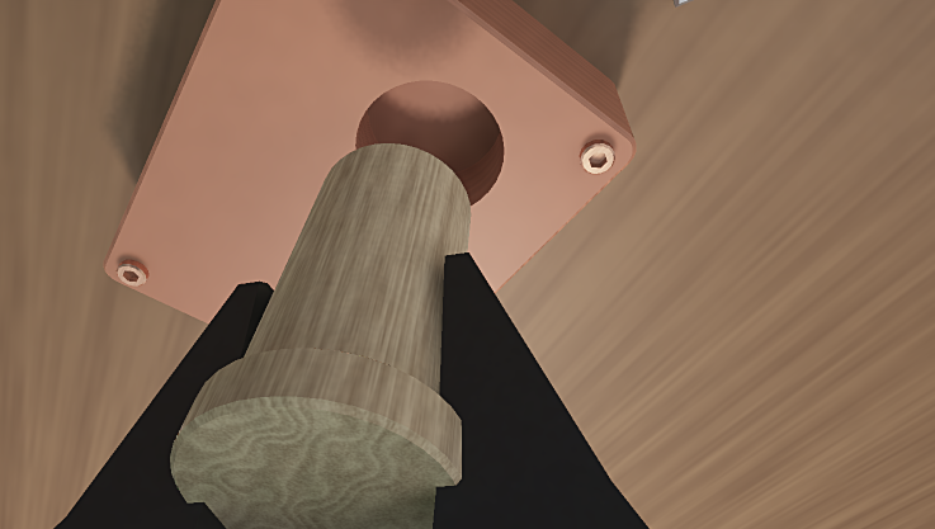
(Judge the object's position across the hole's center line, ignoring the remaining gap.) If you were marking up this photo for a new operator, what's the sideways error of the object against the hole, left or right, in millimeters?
Left, 3 mm
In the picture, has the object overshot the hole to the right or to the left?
It has overshot to the left.
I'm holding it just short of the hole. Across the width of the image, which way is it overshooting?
To the left.
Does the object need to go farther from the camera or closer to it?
Farther from the camera, by 3 mm.
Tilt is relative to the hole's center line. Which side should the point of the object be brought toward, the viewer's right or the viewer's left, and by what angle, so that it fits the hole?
The viewer's left, 2°
